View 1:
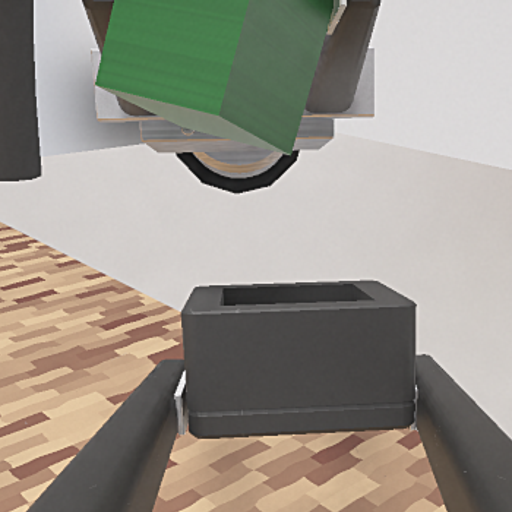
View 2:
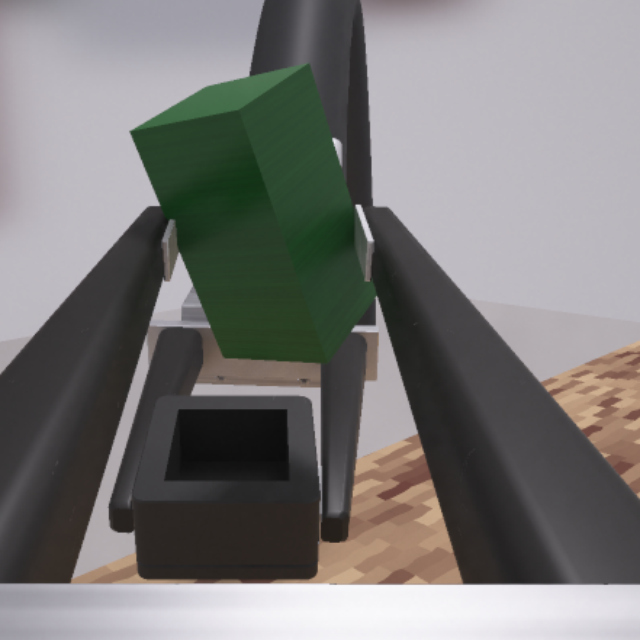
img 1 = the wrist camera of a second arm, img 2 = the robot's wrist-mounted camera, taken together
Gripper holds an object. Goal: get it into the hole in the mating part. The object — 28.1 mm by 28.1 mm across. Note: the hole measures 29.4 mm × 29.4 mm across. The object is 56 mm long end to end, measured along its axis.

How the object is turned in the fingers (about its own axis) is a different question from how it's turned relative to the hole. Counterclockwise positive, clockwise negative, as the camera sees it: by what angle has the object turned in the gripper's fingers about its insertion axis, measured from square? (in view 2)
-31°
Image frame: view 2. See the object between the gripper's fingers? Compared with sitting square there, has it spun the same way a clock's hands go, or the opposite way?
It has spun the same way as a clock's hands, by 31°.
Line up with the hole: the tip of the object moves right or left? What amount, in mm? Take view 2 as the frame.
left, 18 mm
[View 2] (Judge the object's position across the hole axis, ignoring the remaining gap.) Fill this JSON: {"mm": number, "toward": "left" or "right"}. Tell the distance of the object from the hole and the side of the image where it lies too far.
{"mm": 18, "toward": "right"}
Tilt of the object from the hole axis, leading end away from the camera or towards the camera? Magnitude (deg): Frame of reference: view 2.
away, 1°
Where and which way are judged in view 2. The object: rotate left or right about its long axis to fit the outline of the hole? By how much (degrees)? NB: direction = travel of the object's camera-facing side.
right, 32°
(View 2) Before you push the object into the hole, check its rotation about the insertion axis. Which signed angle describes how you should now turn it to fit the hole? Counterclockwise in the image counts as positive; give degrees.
+32°
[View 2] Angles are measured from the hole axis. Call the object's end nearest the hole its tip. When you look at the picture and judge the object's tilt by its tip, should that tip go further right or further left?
The tip should go further left.
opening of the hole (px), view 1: (292, 293)
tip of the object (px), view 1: (197, 122)
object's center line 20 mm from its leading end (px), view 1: (225, 15)
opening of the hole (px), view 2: (230, 442)
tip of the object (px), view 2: (302, 324)
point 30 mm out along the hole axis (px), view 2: (227, 337)
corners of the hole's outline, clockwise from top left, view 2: (178, 408), (286, 409), (289, 481), (163, 481)
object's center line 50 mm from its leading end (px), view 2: (230, 124)
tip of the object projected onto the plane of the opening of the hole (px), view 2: (299, 445)
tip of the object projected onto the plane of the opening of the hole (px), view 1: (208, 296)
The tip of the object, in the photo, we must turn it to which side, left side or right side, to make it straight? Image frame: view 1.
right
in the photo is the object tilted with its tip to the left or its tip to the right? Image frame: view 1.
left
